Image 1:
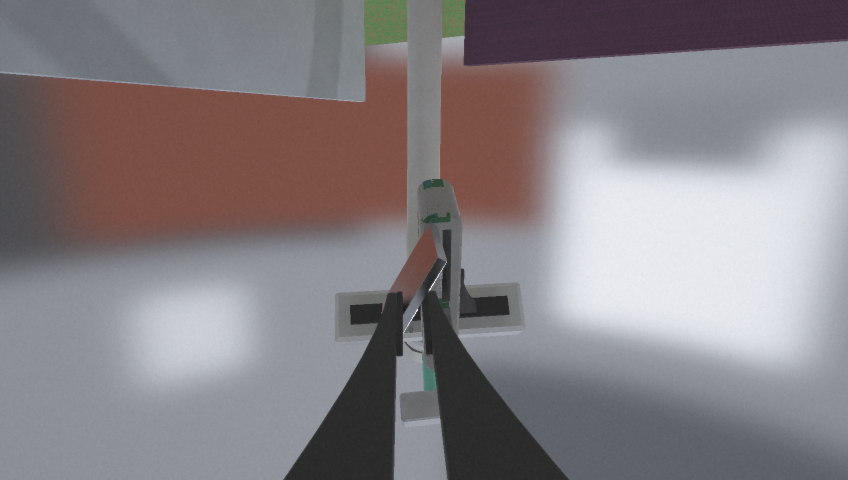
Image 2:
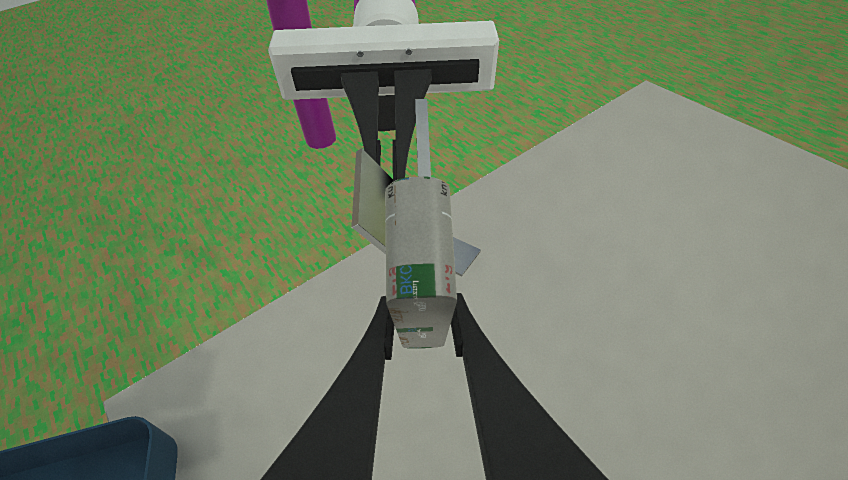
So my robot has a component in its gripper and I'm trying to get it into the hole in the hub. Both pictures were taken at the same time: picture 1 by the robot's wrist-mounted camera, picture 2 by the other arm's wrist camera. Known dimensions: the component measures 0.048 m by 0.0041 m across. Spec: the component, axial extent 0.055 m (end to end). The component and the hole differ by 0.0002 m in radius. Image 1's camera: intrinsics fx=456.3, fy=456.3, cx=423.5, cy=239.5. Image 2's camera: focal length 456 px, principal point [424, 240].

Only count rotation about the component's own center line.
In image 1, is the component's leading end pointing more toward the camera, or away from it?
Away
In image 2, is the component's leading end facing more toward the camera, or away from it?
Toward
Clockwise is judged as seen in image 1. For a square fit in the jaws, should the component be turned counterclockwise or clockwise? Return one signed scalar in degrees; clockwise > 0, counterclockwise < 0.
-32
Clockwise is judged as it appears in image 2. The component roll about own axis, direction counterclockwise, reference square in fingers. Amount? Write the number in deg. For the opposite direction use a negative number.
32
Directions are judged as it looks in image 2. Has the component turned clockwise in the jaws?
No
